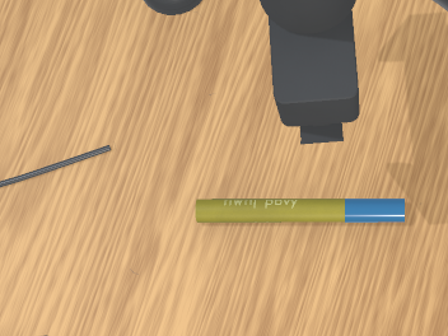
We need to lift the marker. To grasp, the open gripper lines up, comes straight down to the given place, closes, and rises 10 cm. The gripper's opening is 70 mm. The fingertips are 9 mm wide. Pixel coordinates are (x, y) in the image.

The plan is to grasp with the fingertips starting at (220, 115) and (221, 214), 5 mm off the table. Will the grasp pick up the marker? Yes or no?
No
